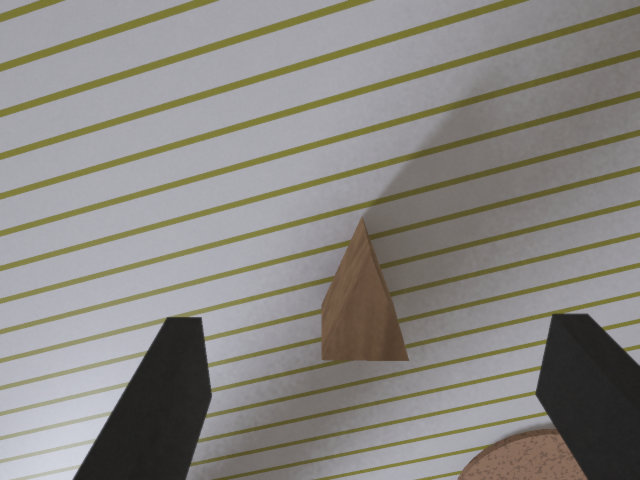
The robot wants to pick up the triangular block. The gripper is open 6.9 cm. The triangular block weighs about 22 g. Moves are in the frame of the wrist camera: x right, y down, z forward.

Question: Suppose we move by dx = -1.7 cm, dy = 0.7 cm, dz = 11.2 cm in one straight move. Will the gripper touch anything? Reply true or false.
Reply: true
